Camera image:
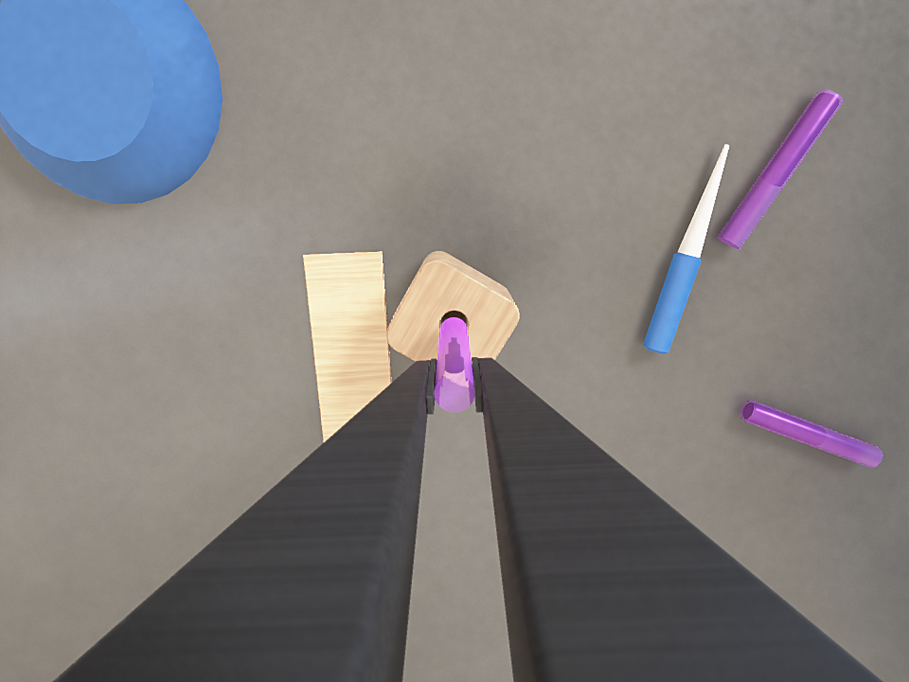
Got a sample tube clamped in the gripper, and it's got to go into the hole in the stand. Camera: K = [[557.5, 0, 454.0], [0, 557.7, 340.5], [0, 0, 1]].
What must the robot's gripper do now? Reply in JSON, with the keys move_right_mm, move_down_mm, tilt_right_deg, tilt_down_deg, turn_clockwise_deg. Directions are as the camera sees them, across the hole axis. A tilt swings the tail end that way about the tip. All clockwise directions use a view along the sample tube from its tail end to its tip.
{"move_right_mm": 0.2, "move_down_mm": -0.1, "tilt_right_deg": 0, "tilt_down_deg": 0, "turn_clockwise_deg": 0}
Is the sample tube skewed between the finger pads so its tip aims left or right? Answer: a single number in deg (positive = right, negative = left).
0
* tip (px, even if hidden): [453, 330]
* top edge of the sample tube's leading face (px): [453, 318]
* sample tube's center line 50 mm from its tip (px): [454, 382]
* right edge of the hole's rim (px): [468, 324]
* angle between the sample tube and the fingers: 0 degrees
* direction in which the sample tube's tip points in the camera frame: [0.00, -0.26, 0.97]
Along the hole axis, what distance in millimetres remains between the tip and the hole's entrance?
Unclear when looking along the axis: about 0 to 12 mm. A look from the side would settle it.
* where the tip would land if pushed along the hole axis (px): [453, 325]
